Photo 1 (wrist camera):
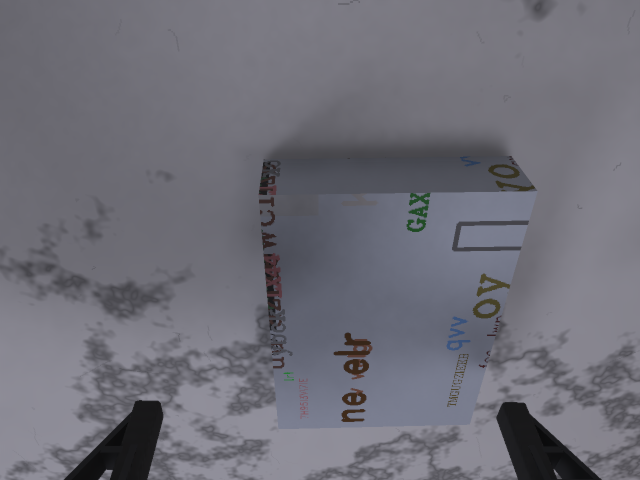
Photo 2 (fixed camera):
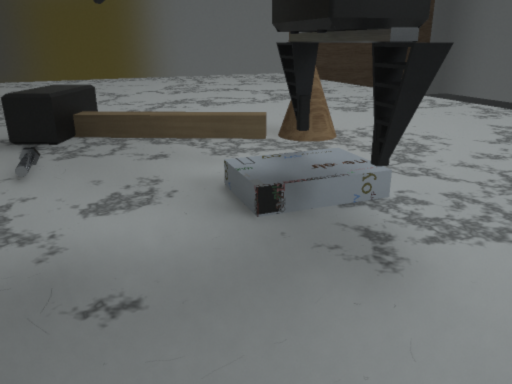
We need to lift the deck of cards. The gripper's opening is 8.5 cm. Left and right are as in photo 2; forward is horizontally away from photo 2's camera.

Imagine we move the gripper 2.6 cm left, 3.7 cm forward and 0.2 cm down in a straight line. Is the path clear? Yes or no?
Yes
